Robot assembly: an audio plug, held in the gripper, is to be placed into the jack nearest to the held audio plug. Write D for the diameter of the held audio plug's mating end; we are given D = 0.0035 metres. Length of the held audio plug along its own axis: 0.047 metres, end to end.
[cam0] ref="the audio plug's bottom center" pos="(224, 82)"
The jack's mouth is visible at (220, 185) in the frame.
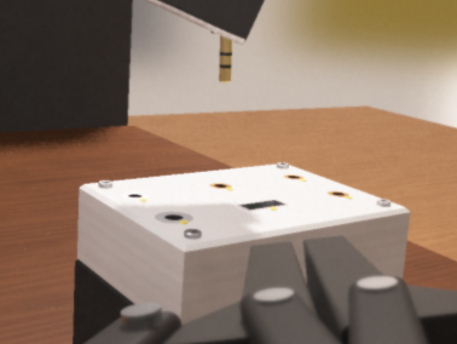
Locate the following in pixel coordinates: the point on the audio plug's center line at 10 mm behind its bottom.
(225, 47)

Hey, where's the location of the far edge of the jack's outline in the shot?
(220, 184)

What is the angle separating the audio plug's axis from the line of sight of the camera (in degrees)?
83°

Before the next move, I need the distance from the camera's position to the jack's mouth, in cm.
22.2 cm

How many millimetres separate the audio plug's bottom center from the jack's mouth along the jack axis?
30.9 mm

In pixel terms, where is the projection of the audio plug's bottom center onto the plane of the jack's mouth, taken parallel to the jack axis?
(218, 185)
